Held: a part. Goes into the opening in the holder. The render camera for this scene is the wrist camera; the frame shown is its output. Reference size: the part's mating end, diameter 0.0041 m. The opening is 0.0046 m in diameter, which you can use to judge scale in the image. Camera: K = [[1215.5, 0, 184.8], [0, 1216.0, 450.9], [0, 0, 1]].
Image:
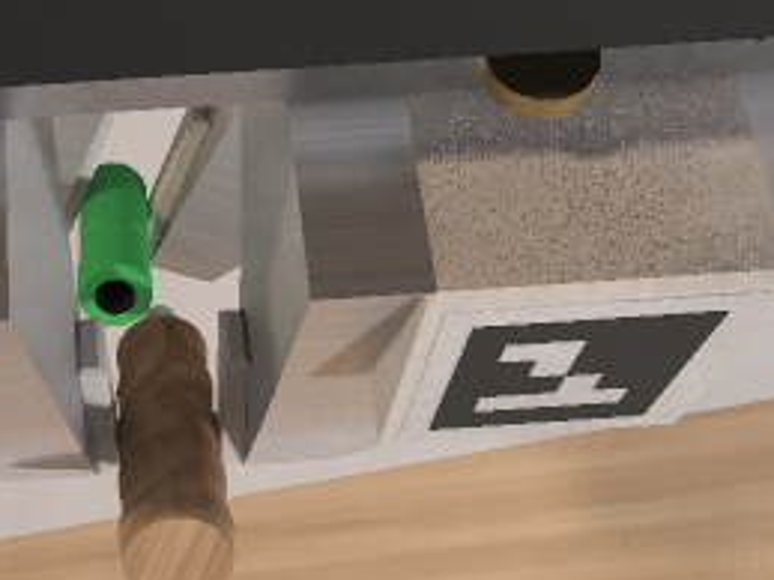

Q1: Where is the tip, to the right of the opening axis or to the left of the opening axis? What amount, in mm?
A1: right, 4.6 mm
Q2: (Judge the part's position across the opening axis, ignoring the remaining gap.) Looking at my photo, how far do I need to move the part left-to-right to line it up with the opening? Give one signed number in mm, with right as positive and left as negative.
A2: -4.6 mm
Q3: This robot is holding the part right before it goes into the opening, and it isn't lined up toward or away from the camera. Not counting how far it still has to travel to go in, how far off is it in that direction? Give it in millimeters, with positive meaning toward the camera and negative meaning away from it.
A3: -1.5 mm
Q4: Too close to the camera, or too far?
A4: Too far.
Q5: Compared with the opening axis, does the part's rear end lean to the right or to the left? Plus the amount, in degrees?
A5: 0 degrees
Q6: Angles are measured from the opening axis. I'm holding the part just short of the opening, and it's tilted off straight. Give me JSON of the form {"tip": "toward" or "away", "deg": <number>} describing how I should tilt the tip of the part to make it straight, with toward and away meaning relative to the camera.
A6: {"tip": "toward", "deg": 8}
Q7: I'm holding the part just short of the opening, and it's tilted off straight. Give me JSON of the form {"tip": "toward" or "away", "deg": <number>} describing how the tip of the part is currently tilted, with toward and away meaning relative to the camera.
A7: {"tip": "away", "deg": 8}
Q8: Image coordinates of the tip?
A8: (159, 321)
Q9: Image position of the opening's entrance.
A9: (115, 297)
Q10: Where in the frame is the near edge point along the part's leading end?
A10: (159, 304)
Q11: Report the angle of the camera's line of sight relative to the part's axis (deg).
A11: 26 degrees
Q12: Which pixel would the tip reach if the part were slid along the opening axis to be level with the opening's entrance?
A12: (158, 307)
